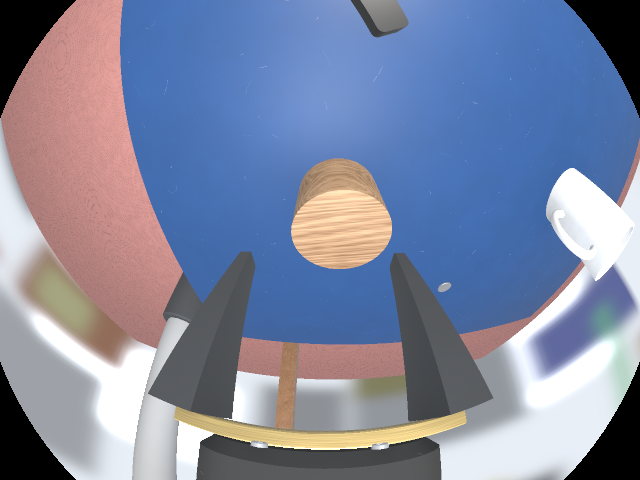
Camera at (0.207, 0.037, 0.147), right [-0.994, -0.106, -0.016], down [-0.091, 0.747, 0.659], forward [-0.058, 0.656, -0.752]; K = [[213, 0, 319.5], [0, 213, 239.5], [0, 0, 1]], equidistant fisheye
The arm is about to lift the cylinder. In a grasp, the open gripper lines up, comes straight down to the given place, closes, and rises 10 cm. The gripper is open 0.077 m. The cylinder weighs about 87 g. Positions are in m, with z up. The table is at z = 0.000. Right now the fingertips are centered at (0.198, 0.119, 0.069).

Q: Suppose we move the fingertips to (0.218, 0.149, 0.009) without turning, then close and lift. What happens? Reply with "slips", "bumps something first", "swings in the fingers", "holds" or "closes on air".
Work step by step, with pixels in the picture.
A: Open fingertips: (250, 230) and (340, 230)
Their height above the table: 0.009 m
Way in: a finger hits the cylinder at (344, 261).
Answer: bumps something first

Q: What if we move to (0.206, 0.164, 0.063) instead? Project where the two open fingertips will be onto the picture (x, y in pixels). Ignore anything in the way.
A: (251, 292) and (357, 295)

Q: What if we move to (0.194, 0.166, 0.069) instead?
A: (266, 302) and (374, 304)
